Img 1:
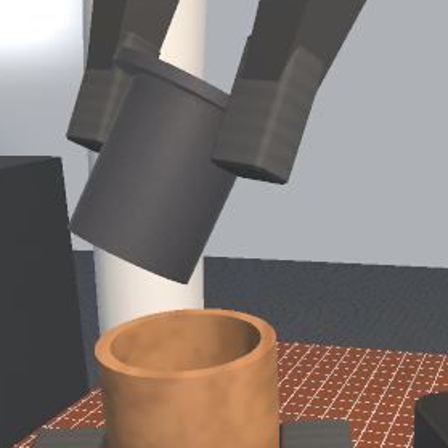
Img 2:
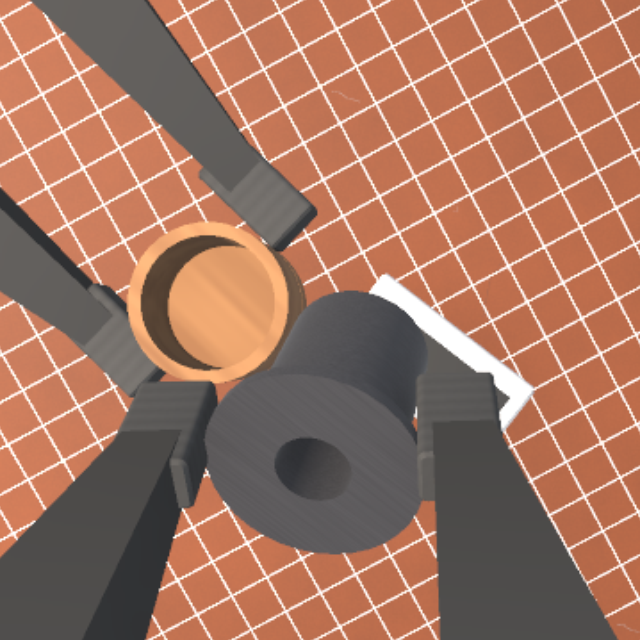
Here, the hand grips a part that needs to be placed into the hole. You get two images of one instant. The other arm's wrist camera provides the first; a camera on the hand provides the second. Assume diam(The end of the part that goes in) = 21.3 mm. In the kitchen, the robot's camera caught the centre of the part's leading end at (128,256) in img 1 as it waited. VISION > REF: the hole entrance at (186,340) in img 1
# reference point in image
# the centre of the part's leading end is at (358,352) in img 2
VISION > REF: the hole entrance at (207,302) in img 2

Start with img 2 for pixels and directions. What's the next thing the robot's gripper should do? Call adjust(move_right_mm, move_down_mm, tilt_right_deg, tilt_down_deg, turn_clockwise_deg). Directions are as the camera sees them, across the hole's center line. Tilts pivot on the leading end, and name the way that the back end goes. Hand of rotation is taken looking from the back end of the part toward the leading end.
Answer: adjust(-24.5, -7.9, 8, -31, 0)
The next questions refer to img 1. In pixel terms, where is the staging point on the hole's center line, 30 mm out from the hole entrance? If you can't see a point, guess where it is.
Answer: (165,122)
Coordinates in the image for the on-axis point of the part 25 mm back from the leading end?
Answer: (192,114)
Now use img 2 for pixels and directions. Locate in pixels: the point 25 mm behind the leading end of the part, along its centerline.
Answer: (319,452)
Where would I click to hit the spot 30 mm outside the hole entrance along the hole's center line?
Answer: (152,291)
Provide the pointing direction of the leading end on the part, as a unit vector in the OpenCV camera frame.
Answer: [0.17, -0.53, 0.83]
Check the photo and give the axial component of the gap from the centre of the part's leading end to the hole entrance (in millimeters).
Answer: 5.8 mm
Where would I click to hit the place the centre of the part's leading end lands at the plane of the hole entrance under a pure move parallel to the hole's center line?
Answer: (361,352)
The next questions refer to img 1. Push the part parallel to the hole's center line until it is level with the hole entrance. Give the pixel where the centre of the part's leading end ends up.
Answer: (132,289)
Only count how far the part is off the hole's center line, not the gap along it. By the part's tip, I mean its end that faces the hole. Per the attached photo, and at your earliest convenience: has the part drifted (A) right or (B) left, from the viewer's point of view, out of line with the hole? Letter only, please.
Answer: B
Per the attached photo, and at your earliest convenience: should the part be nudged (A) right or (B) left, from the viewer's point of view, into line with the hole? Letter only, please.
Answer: A
